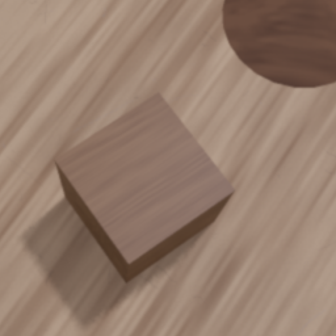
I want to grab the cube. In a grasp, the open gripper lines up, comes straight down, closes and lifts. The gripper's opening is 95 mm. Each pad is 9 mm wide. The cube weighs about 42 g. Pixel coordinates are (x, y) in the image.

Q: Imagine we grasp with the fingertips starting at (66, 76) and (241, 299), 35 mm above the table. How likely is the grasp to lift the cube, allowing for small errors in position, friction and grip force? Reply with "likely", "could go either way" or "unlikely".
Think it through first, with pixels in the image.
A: Way in: clear.
The fingers overlap it by 6 mm from their tips.
Width at the pads: 41 mm
Once gripped, the pads press on it head-on.
Weight: about 42 g
Center of mass: (141, 193), 2 mm horizontally from the middle of where it's gripped
The pads can hold that.
Answer: likely
